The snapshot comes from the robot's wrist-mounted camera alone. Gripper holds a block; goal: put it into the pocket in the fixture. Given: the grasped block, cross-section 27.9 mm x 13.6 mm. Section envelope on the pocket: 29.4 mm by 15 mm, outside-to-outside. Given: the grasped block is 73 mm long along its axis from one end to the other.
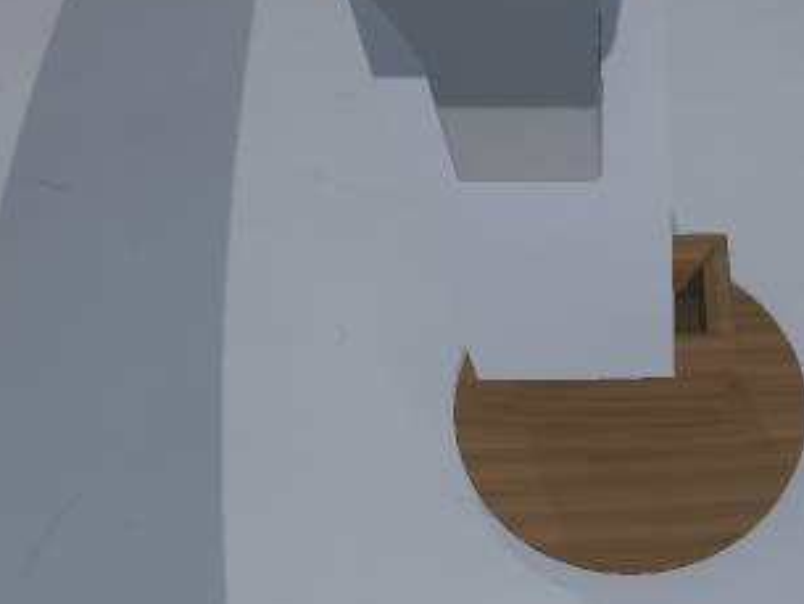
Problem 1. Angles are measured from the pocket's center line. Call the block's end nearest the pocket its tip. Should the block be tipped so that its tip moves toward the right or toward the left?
Its tip should move toward the left.
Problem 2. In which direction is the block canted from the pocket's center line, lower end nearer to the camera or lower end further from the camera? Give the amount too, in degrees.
Nearer, 5°
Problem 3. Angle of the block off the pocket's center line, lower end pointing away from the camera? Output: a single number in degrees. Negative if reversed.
-5
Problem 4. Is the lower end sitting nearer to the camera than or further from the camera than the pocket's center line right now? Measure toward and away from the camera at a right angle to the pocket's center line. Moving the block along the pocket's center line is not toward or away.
Nearer
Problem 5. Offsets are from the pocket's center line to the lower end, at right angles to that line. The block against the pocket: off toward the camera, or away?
toward the camera
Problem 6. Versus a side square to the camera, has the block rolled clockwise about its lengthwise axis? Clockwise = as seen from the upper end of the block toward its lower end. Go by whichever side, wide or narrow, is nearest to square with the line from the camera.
Yes
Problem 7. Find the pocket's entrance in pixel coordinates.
[621, 290]
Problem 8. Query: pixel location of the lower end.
[577, 343]
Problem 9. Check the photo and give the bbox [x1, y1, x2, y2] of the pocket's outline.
[535, 253, 708, 327]
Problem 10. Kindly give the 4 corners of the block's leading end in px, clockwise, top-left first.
[494, 312], [665, 307], [668, 374], [486, 378]
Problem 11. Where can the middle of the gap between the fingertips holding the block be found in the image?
[539, 49]
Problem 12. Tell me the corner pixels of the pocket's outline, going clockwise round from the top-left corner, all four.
[539, 255], [703, 253], [708, 325], [535, 327]
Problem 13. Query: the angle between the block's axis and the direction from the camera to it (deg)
33°
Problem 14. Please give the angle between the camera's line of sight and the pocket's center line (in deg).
32°
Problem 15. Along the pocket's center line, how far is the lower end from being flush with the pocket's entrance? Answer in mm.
14.5 mm
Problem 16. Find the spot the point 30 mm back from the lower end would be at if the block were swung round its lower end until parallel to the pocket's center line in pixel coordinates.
[567, 223]
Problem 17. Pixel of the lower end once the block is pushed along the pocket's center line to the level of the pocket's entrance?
[581, 384]
